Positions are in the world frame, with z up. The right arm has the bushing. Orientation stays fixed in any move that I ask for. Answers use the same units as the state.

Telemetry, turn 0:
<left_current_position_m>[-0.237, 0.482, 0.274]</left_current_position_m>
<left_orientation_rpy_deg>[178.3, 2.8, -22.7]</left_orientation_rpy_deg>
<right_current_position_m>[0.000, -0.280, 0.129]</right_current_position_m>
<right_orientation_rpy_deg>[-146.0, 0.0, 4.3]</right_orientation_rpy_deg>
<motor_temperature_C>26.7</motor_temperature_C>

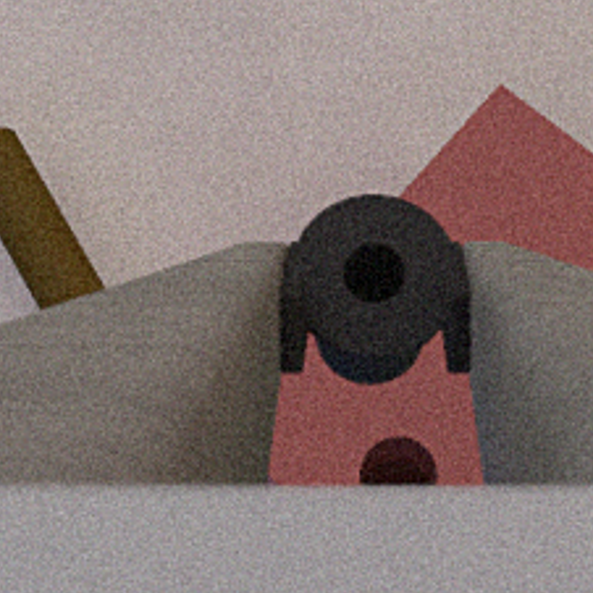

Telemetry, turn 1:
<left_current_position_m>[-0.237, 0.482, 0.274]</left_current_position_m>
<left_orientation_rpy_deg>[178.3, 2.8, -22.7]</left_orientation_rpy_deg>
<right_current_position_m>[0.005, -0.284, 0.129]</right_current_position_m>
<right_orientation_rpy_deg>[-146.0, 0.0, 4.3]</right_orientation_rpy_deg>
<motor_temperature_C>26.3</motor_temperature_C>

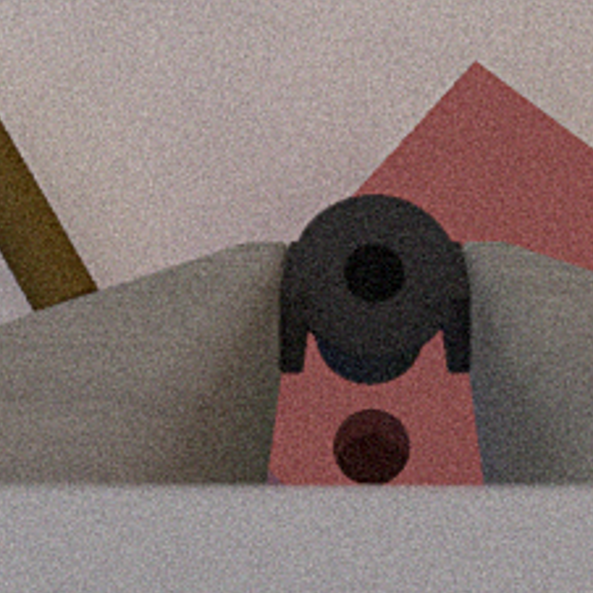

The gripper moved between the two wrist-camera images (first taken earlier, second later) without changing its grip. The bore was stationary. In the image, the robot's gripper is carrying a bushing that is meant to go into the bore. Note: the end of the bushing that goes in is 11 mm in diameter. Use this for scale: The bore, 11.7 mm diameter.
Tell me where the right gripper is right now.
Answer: [0.005, -0.284, 0.129]
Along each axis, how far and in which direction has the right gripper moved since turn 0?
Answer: [0.005, -0.004, 0.000]
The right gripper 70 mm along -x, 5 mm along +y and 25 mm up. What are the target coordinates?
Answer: [-0.065, -0.279, 0.154]
